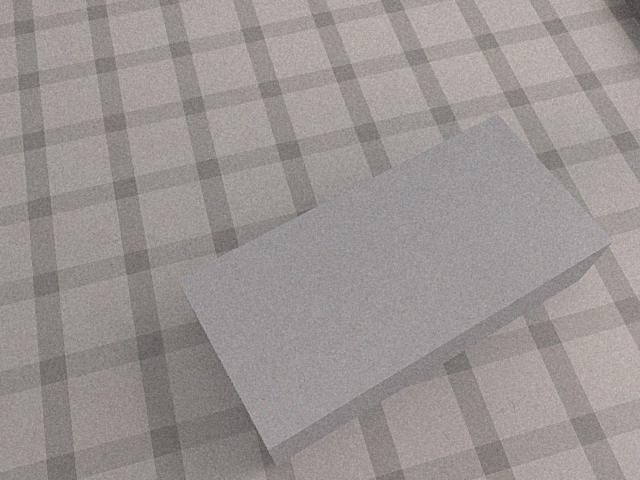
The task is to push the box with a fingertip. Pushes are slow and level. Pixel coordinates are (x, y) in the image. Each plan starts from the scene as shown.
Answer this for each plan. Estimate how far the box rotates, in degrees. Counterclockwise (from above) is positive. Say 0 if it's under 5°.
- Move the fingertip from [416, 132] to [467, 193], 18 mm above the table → -14
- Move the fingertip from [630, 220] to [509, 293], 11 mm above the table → -10
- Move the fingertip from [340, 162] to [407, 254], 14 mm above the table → -18
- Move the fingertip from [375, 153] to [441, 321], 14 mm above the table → -34
